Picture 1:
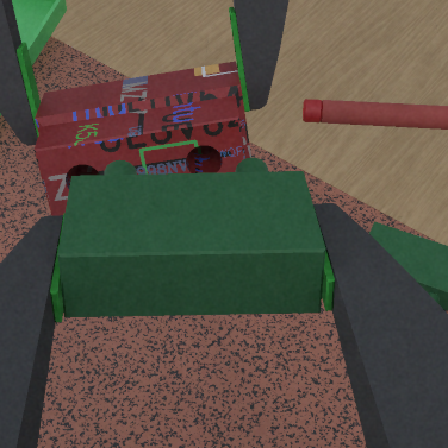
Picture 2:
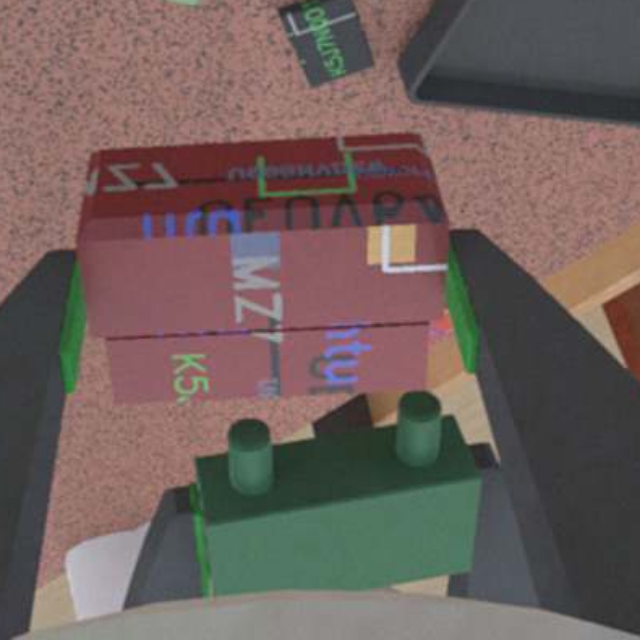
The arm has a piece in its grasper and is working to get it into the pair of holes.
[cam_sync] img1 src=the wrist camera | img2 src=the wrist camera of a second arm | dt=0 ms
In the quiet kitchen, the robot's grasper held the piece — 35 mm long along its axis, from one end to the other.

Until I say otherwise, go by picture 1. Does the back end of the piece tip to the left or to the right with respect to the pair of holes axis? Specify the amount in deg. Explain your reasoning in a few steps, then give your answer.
Leading end at (185,171)
30 mm back along its center line: (190,264)
If it were straight, that would be at (188,254)
The difference has a component of 2.3 px to the right
At about 6.14 px/mm, that's 2.3 / 6.14 = 0.4 mm
Its back end leans asin(0.4 / 30) = 1° that way, so its leading end points to the left
Answer: 1 deg right

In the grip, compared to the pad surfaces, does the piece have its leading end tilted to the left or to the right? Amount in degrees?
0 deg

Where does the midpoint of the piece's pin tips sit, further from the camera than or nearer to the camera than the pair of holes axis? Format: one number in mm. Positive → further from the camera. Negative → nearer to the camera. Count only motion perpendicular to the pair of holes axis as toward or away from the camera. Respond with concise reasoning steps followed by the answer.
Picture 1: leading end at (185,171), pair of holes at (143,171)
Picture 2: leading end at (335,417), pair of holes at (267,357)
Let g be the gap along the axis, d the offset away from picture 1's camera, and s the offset to the right in picture 1
s ≈ 8.5 mm
In picture 1 it looks -0.5 mm out along the axis: 0.45 g + 0.89 d - 0.05 s = -0.5
In picture 2 it looks 9.1 mm out along the axis: 0.74 g - 0.66 d - 0.13 s = 9.1
Solving: g = 9.5 mm, d = -4.9 mm
Answer: -4.9

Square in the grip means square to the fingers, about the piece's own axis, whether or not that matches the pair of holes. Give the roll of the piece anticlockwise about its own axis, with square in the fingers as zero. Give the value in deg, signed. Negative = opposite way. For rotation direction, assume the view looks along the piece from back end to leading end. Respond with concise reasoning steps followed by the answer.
Across its leading end, its midline runs from (104,173) to (267,169)
Square in the fingers, that would run from (105,175) to (267,167)
So it's rolled about 2° clockwise
Answer: -2

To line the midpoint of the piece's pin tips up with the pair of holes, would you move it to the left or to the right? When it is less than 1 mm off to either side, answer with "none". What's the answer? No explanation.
Left

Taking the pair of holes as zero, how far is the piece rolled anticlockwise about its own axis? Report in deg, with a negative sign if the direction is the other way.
-9

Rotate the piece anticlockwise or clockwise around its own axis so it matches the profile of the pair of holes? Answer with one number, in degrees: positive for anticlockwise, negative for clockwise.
9

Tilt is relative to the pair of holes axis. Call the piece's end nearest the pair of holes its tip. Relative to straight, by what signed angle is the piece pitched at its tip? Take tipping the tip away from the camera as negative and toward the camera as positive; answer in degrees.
+4°
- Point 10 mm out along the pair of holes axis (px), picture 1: (141,193)
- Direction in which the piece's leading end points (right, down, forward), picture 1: [0.00, -0.49, 0.87]
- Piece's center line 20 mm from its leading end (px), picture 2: (334,503)
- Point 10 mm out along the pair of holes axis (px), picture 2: (270,407)
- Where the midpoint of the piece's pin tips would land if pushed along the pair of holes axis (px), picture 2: (334,369)
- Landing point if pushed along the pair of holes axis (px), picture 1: (185,150)
